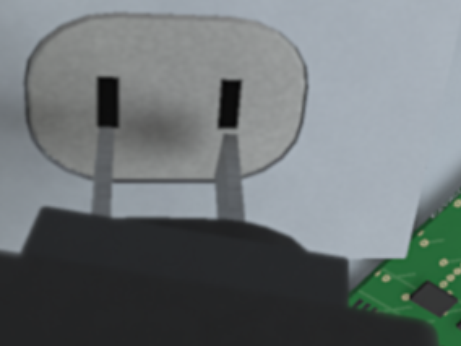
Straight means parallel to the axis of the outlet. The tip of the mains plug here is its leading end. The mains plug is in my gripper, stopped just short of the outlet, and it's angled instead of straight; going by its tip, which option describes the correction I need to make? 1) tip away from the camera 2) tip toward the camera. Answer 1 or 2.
1
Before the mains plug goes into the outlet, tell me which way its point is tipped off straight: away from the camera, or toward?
Toward
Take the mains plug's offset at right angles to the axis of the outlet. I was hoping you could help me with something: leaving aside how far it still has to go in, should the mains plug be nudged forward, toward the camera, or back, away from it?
forward
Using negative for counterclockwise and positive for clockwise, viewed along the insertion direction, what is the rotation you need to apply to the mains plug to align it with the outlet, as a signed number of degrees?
-5°
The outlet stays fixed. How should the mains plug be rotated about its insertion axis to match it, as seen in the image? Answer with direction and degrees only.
counterclockwise 5 degrees
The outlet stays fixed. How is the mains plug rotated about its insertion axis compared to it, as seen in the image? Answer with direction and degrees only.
clockwise 5 degrees
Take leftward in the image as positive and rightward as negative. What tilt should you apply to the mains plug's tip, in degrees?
-2°
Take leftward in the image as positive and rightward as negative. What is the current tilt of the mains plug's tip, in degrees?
2°
